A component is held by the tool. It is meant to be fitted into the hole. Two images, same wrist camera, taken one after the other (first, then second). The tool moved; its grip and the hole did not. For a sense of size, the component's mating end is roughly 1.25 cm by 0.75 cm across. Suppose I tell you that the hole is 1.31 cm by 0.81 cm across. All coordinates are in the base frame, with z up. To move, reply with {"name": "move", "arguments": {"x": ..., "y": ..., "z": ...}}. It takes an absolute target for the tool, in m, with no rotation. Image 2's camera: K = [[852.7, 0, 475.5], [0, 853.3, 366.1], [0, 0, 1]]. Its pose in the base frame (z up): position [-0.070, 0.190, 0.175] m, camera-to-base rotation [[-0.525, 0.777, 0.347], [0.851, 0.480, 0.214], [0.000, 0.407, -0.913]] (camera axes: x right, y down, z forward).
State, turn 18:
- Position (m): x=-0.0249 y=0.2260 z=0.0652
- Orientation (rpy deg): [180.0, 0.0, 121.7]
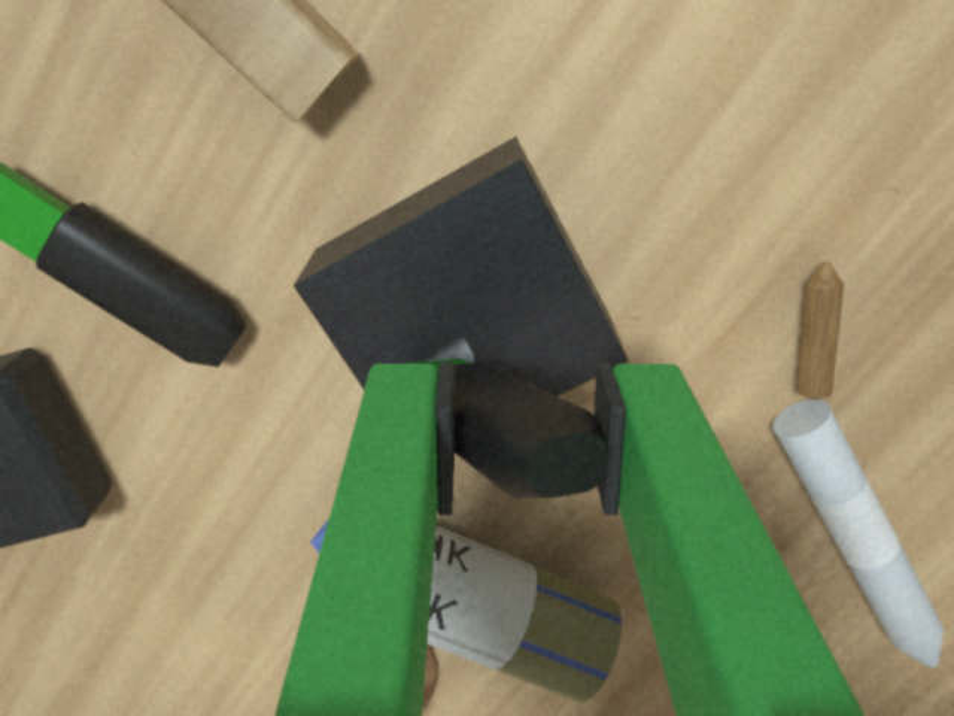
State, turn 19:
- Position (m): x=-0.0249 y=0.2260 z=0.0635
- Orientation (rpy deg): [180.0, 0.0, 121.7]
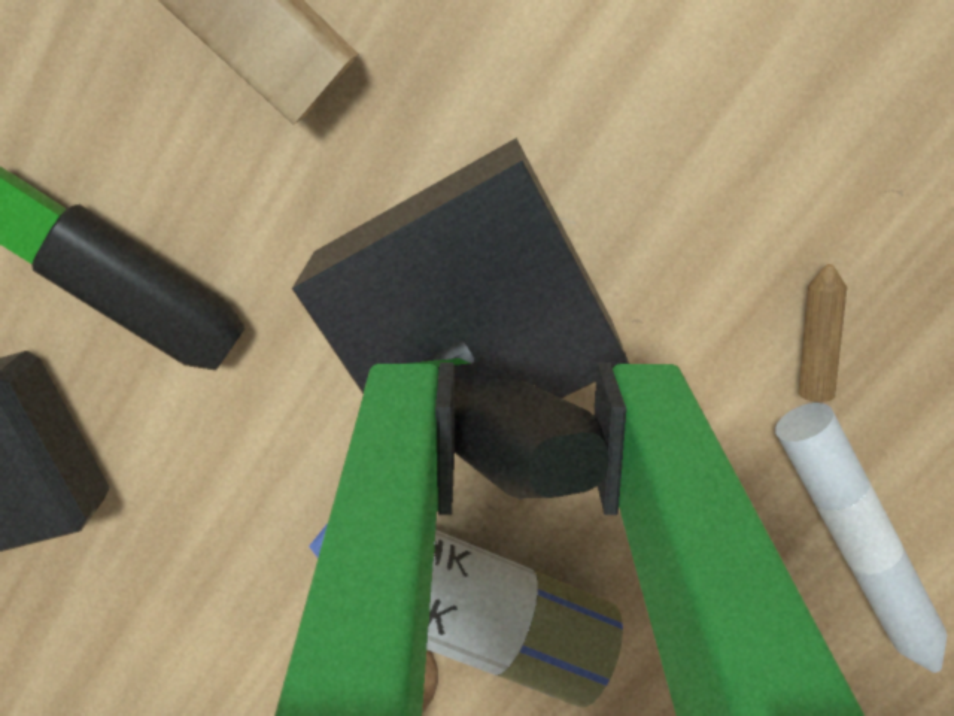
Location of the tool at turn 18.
x=-0.0249 y=0.2260 z=0.0652
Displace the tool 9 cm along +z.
{"name": "move", "arguments": {"x": -0.0249, "y": 0.2260, "z": 0.1535}}
